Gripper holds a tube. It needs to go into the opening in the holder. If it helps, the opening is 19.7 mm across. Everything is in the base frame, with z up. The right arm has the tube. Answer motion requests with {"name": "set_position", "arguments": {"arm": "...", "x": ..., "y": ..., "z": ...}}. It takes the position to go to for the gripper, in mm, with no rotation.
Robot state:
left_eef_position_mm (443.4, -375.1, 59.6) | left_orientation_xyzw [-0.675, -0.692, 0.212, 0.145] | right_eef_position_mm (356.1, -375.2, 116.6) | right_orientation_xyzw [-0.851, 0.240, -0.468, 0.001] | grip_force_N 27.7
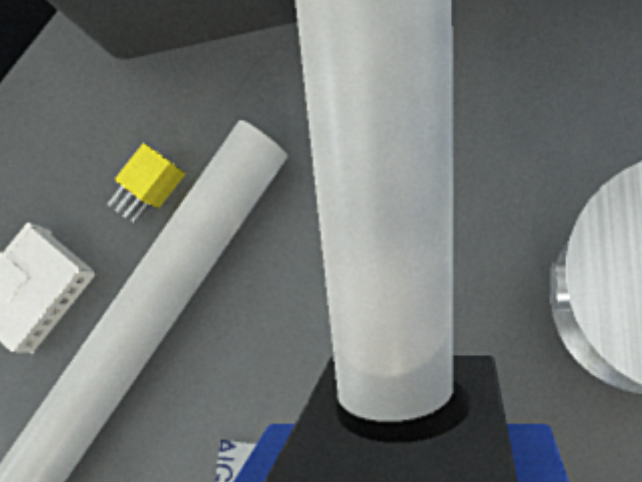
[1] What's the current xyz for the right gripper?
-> (356.1, -375.2, 116.6)
